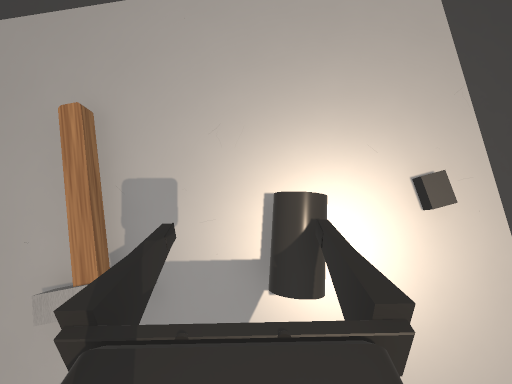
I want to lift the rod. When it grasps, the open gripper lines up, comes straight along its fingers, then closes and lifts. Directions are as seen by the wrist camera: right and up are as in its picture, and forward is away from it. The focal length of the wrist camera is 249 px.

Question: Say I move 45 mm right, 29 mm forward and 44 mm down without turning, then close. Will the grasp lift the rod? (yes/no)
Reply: yes

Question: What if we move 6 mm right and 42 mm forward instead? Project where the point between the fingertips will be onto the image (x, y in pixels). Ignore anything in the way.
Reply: [254, 221]

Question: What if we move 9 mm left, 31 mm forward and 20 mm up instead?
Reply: [236, 197]
